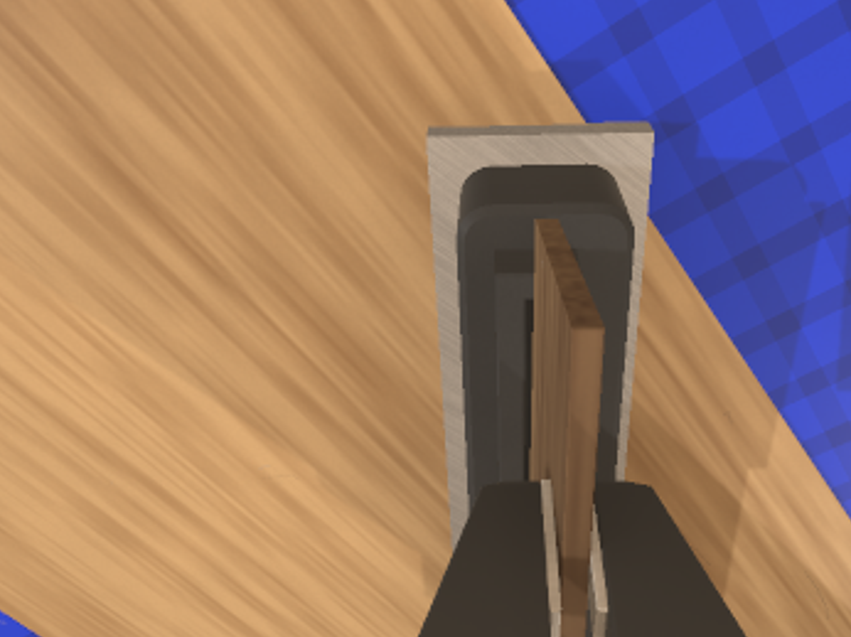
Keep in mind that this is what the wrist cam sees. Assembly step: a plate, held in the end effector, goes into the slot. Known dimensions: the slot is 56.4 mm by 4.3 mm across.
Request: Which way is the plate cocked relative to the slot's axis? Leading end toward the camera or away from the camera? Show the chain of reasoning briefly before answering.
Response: Leading end at [542, 389]
30 mm back along its center line: [565, 501]
If it were straight, that would be at [555, 523]
The difference has a component of 19.3 px toward the camera
At about 5.94 px/mm, that's 19.3 / 5.94 = 3.2 mm
Its tail end leans asin(3.2 / 30) = 6° that way, so its leading end points away from the camera
Answer: Away

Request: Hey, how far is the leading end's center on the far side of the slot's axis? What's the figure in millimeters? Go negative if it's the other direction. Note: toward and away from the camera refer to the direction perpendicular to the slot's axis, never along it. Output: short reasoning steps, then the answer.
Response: Leading end at [542, 389], slot at [536, 438]
Gap along the axis ≈ 10.2 mm
Pushed straight in, it lands at [538, 355]
Its miss has a component of 82.6 px toward the camera
Scale that way ≈ 4.69 px/mm
Offset = 82.6 / 4.69 = 17.6 mm
Answer: -17.6

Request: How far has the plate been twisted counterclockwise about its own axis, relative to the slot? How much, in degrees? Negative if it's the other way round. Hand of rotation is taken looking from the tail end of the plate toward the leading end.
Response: -1

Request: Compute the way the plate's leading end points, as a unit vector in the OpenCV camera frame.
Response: [-0.04, -0.43, 0.90]

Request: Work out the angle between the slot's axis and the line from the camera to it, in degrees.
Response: 38

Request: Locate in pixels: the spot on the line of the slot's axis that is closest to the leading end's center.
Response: [539, 475]
